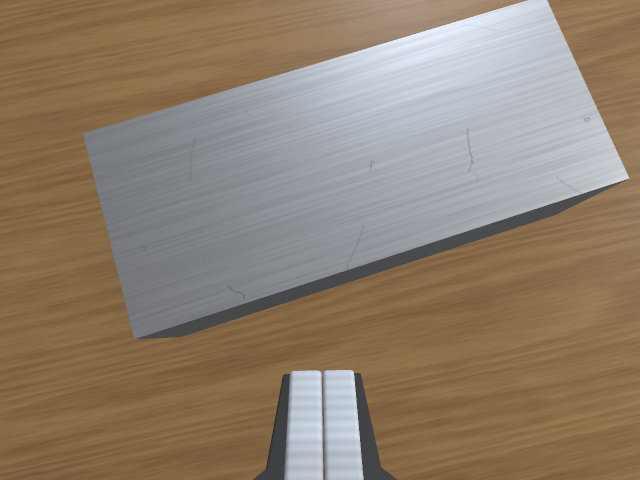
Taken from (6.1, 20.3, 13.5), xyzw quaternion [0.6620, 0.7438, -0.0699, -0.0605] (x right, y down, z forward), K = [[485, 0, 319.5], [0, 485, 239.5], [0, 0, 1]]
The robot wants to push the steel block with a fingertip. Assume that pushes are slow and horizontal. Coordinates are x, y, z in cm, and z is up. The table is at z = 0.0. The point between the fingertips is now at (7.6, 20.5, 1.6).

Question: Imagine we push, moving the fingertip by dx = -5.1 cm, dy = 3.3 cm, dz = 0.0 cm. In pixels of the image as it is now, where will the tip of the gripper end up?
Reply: (475, 202)

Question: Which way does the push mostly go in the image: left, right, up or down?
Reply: up

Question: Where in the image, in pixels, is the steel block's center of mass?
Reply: (349, 179)

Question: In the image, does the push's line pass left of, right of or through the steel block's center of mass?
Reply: Right of it

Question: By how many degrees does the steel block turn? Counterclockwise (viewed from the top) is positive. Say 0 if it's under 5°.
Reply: 15
